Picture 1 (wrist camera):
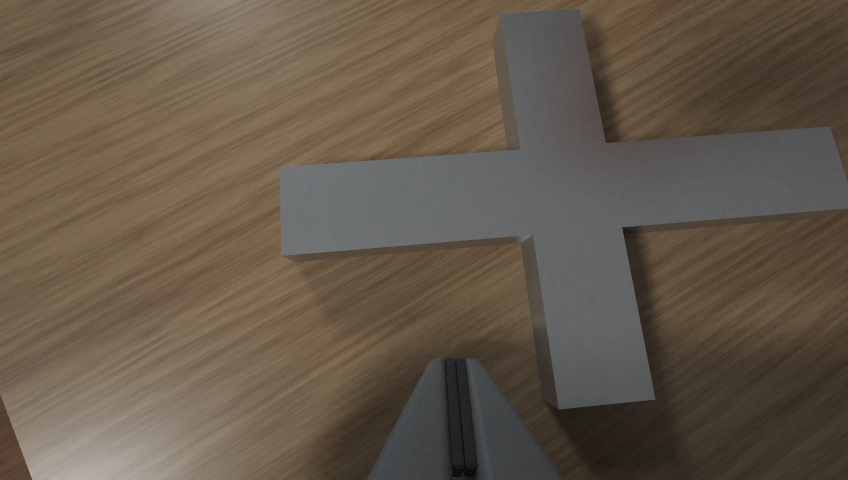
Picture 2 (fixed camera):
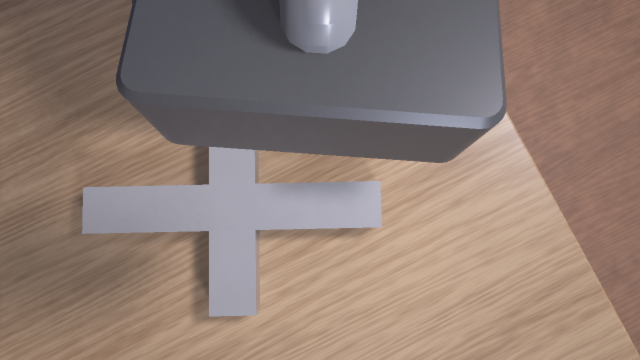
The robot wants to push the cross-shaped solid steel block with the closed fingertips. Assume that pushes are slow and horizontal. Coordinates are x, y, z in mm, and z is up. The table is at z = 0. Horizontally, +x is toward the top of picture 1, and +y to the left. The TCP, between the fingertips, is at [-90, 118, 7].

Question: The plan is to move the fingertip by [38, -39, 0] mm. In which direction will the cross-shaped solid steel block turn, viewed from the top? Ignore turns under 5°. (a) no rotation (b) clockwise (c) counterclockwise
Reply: c

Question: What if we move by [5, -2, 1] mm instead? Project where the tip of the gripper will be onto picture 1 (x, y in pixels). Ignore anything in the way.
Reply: [463, 342]

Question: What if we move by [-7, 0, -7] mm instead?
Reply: [452, 386]
